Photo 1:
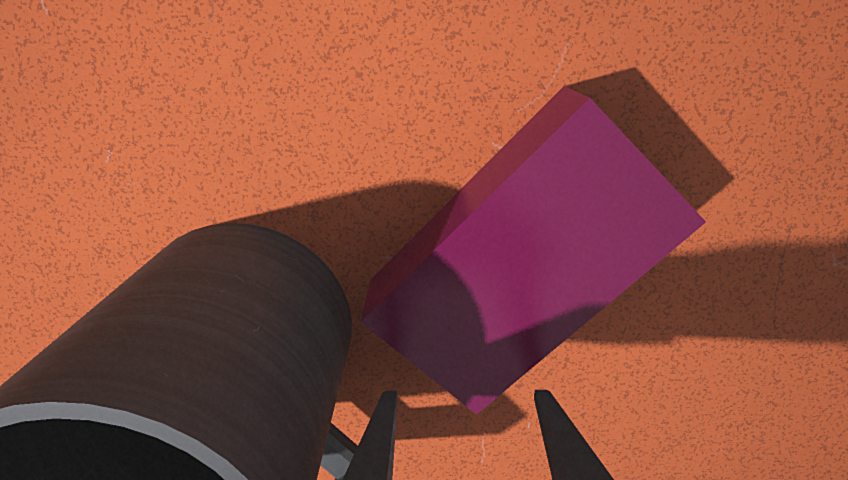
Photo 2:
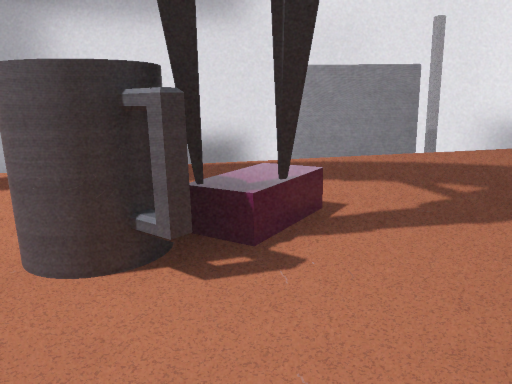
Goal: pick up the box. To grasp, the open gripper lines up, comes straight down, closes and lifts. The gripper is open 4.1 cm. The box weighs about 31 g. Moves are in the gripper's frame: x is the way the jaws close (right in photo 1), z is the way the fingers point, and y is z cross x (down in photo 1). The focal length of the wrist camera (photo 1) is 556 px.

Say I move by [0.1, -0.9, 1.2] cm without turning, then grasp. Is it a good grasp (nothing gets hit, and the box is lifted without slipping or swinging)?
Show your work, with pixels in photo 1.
Open fingertips: [401, 348] and [532, 347]
Their height above the table: 2.2 cm
Way in: a finger hits the box at [546, 354].
Answer: No
